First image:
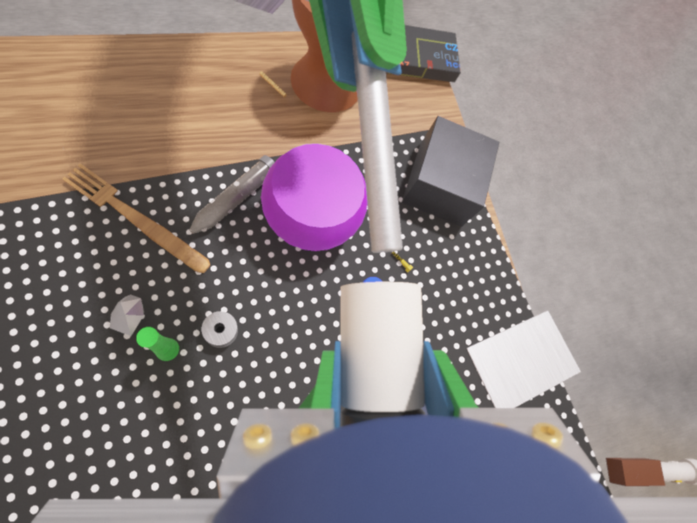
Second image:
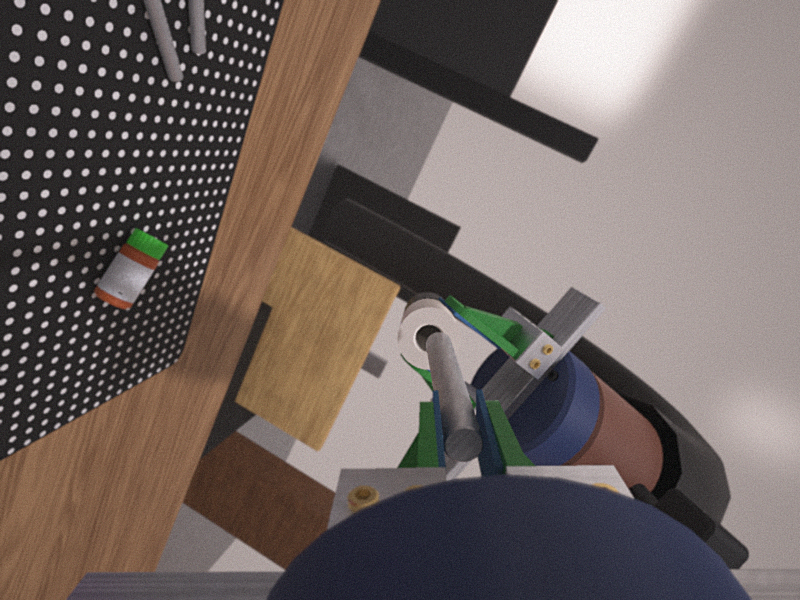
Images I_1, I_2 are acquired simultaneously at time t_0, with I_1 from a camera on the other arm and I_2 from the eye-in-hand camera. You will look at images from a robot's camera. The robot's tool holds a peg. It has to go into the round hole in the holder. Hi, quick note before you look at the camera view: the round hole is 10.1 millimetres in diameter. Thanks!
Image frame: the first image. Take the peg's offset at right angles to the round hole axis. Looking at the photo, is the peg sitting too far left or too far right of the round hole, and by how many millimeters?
Too far right, 2.1 mm

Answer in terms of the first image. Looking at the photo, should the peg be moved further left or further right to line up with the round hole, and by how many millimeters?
Further left, 2.1 mm

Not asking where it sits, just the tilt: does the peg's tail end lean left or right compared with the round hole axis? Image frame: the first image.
Left

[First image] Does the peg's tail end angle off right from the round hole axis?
No

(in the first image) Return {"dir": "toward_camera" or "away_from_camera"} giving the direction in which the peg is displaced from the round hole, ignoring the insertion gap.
{"dir": "toward_camera"}

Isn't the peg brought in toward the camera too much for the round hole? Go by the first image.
Yes

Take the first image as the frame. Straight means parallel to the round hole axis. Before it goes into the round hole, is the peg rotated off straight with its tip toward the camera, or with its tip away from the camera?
It's rotated with its tip away from the camera.

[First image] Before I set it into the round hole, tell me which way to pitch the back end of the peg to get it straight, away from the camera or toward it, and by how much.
Away from the camera by 8°
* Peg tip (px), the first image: x=387, y=251
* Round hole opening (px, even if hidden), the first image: x=380, y=287
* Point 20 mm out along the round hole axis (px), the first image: x=379, y=219
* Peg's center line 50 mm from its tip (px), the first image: x=370, y=78
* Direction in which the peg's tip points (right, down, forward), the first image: [0.09, 0.99, -0.04]
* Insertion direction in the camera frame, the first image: [0.00, 0.98, -0.18]
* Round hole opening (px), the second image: x=429, y=338
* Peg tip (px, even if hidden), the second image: x=438, y=344
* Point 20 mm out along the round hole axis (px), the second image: x=430, y=350
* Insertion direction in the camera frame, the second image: [0.04, -0.10, 0.99]
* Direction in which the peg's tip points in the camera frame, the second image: [-0.01, -0.25, 0.97]
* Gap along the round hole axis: 9.9 mm
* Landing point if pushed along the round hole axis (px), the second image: x=437, y=338
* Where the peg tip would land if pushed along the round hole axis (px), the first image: x=387, y=286
